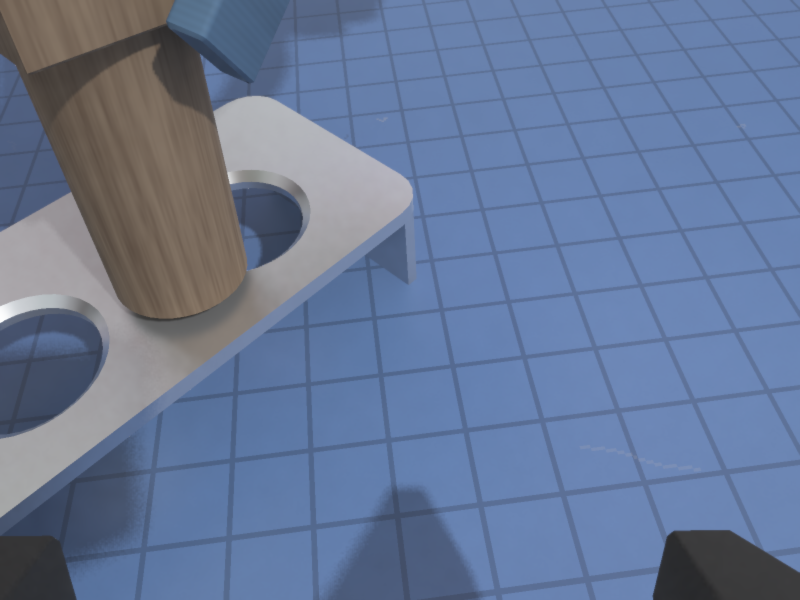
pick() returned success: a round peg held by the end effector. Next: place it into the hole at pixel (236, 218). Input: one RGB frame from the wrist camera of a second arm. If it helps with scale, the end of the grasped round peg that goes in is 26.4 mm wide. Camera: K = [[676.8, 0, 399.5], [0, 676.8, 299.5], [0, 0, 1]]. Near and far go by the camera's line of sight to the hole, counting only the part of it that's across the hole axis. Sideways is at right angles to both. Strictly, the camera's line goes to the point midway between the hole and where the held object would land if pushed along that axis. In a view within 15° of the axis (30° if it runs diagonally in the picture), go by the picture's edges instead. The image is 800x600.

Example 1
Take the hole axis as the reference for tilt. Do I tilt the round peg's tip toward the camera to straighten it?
No.
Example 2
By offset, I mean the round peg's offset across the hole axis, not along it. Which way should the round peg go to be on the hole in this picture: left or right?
right
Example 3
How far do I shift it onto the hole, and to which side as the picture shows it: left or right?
14 mm to the right
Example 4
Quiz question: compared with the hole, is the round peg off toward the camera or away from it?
Toward it
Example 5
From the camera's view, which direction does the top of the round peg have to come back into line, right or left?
Left
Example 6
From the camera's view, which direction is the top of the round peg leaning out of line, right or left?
Right
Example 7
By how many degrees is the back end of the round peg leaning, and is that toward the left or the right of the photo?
4°, toward the right.
